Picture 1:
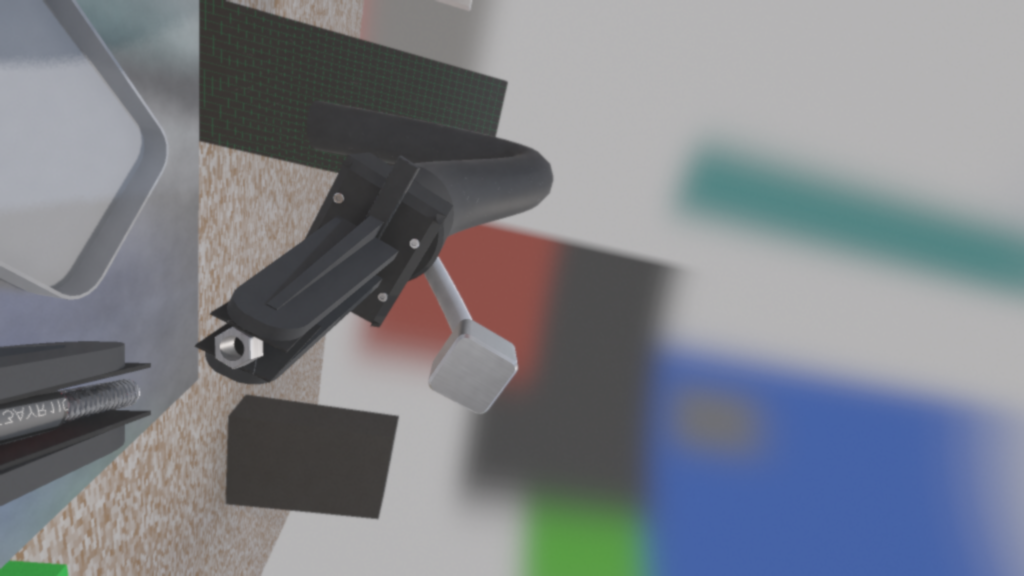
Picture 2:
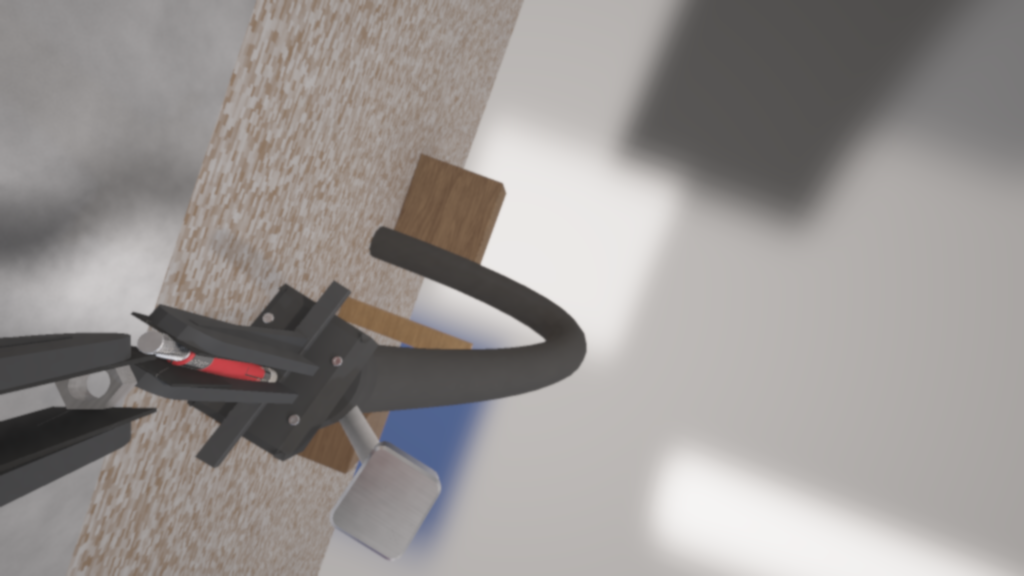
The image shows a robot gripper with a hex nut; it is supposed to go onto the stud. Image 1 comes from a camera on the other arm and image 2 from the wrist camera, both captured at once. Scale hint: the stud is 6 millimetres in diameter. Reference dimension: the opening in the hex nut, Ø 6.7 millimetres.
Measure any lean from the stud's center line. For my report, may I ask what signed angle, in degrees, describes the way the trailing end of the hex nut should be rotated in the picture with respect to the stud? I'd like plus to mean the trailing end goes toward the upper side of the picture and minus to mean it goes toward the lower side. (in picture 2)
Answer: +8°
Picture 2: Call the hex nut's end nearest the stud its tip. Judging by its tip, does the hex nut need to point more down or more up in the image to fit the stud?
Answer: down
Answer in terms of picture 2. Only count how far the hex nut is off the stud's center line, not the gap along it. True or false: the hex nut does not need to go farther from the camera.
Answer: False
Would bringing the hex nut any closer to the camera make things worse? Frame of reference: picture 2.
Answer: Yes
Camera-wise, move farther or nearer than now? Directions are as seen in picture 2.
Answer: Farther
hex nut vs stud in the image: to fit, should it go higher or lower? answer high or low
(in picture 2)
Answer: high
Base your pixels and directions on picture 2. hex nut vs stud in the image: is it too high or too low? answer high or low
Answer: low
